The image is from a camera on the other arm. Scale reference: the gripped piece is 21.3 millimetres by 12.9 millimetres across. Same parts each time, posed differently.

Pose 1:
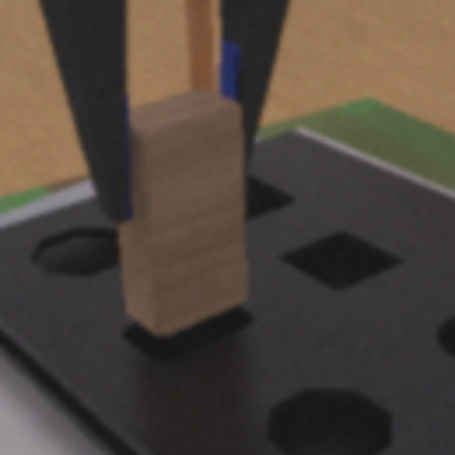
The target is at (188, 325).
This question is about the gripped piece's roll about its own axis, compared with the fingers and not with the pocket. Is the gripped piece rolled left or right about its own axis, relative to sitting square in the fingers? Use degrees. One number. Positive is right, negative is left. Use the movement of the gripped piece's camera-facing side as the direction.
0.0
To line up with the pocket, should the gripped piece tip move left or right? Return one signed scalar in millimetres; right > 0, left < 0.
0
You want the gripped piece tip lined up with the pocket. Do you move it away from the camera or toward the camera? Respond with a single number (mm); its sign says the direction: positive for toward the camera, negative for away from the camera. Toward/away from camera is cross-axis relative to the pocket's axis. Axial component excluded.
0
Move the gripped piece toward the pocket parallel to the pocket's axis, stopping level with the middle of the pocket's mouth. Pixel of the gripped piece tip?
(188, 325)
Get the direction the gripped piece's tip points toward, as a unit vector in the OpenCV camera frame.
[0.03, 0.85, 0.52]

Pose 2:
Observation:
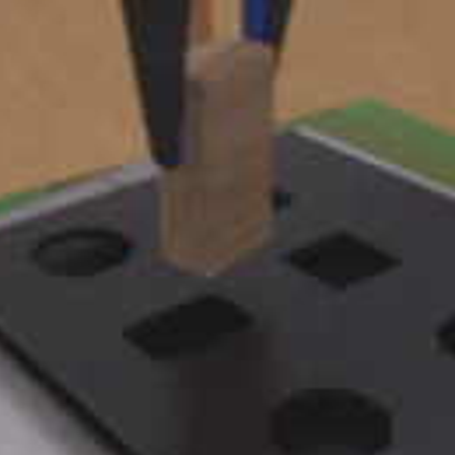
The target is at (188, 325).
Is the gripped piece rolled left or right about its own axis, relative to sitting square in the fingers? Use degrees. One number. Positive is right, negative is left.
0.0
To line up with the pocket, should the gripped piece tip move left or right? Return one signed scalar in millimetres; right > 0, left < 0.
-6
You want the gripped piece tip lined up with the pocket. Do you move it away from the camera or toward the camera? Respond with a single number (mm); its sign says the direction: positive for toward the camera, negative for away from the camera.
12
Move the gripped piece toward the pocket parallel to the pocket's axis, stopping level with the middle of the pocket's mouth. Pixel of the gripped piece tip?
(219, 292)
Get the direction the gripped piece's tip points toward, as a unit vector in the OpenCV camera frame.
[-0.01, 0.84, 0.55]

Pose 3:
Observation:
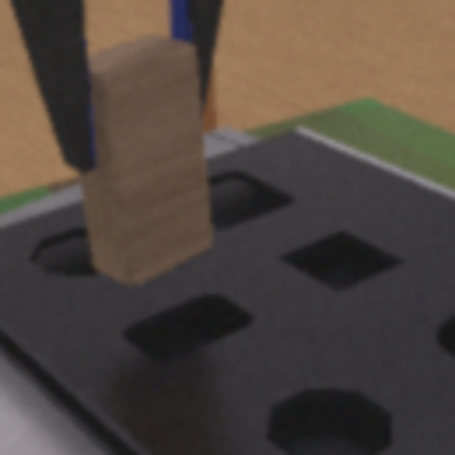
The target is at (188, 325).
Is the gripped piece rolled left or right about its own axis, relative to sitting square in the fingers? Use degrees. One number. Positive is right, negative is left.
-0.8
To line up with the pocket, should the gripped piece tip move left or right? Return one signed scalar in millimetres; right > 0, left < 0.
6
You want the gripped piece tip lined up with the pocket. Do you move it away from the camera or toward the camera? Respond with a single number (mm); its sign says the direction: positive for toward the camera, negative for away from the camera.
5
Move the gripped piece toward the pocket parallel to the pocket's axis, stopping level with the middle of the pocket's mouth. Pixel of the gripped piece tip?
(159, 313)
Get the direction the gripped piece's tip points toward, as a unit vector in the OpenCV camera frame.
[0.06, 0.85, 0.52]

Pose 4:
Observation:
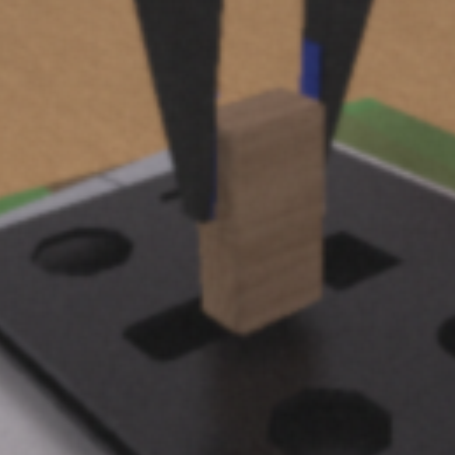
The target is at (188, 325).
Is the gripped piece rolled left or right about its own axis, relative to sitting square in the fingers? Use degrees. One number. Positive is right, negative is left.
0.0
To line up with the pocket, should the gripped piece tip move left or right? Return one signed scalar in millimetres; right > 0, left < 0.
-15
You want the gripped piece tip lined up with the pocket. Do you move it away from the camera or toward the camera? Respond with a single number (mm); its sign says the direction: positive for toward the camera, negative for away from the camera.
1
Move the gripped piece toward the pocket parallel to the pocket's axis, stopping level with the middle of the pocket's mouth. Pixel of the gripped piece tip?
(263, 319)
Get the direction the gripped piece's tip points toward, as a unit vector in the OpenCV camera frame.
[0.04, 0.84, 0.53]

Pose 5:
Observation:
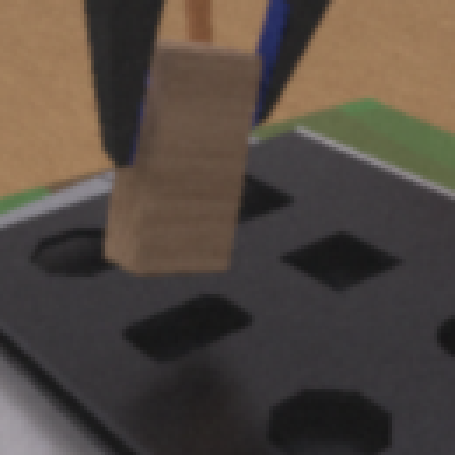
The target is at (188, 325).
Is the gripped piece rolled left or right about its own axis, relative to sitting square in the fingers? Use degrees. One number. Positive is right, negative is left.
0.7
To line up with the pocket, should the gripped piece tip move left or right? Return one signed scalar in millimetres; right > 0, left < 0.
3
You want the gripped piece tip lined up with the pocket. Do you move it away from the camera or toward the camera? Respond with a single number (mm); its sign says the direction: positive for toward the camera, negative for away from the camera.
-2
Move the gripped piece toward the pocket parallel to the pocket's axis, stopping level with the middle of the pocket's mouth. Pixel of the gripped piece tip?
(171, 332)
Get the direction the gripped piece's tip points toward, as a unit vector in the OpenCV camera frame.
[-0.16, 0.94, 0.29]

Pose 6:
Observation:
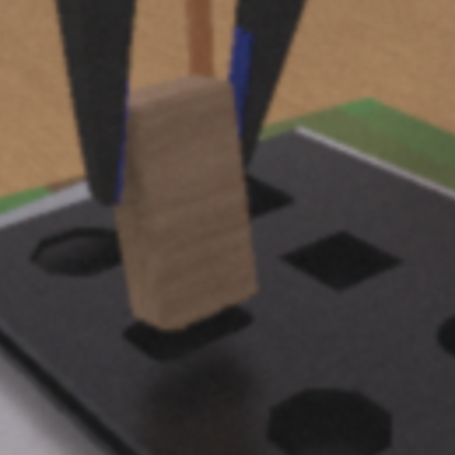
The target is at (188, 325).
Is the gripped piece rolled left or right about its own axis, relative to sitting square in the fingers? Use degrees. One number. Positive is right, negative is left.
-0.3
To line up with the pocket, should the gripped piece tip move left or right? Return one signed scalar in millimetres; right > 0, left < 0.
-2
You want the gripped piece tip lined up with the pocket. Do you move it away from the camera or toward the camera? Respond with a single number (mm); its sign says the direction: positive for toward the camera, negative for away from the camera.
-7
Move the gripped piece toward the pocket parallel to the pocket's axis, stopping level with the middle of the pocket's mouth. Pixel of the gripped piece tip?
(198, 344)
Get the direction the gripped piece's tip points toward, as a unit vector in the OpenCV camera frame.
[0.12, 0.91, 0.40]

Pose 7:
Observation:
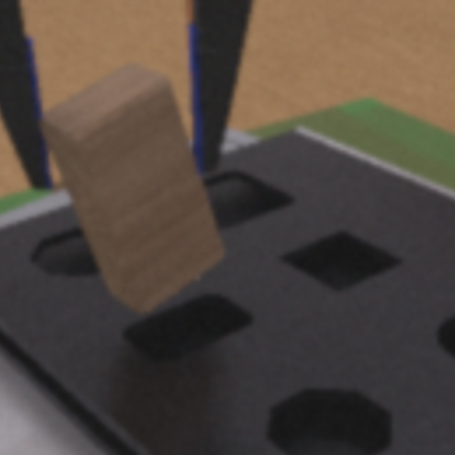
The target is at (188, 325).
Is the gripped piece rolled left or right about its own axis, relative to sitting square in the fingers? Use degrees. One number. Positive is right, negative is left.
28.2
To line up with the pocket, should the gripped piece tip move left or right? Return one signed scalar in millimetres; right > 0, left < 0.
3
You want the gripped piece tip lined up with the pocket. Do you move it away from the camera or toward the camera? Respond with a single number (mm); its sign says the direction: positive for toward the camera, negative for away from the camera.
5
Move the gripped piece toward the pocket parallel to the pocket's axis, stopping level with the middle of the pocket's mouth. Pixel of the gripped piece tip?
(171, 313)
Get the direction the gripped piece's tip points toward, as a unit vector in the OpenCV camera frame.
[0.23, 0.73, 0.65]

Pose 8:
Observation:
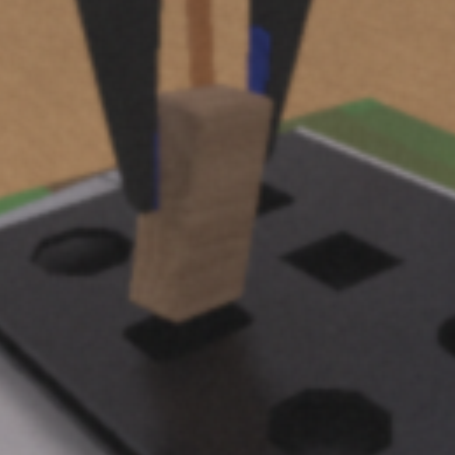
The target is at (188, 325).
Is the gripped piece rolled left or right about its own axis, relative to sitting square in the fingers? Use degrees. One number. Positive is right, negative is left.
7.8
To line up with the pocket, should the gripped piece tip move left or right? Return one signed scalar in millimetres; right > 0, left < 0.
0
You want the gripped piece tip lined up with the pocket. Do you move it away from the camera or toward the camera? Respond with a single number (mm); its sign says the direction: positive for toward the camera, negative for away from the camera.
2
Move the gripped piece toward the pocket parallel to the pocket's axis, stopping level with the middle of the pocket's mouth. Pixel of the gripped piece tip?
(188, 320)
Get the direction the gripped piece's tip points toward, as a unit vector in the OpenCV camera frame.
[-0.14, 0.90, 0.41]
